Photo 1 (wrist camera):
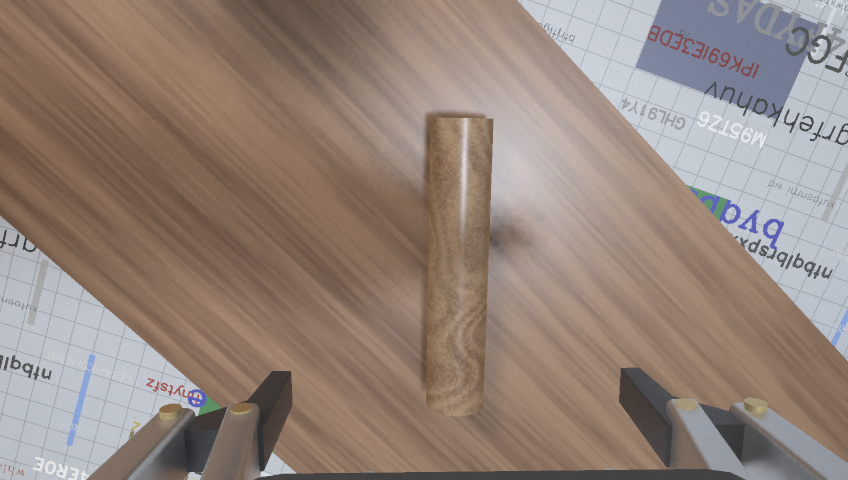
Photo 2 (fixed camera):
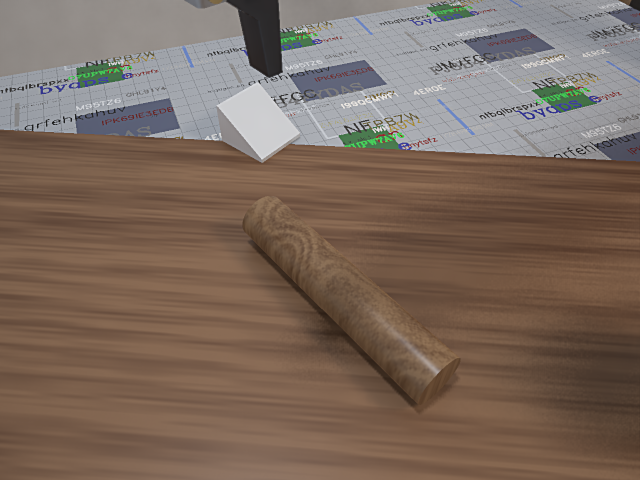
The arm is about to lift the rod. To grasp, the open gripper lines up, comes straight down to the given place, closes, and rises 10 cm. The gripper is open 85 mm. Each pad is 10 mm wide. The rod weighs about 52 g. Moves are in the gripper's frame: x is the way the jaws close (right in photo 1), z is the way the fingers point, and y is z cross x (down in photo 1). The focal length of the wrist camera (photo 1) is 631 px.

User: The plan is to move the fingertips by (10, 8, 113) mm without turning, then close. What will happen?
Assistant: The fingers miss it, and close on air.

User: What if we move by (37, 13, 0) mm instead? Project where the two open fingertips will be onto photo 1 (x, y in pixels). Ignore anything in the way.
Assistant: (436, 433) and (757, 429)
